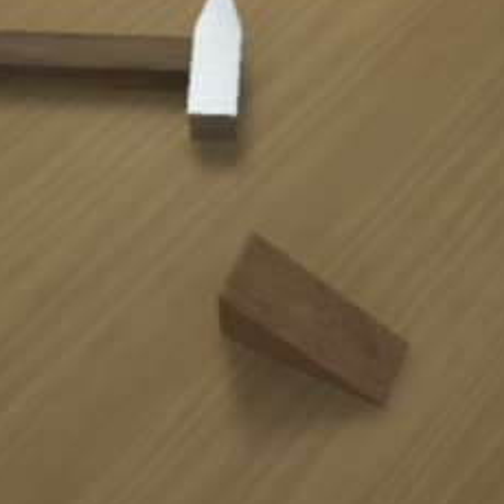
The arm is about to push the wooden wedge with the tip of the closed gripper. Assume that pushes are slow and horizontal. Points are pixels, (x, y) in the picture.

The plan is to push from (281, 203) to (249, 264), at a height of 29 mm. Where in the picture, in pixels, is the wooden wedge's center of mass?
(293, 318)

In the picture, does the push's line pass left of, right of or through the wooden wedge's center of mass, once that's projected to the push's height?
Left of it

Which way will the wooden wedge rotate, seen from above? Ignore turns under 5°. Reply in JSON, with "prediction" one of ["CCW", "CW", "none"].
{"prediction": "CCW"}
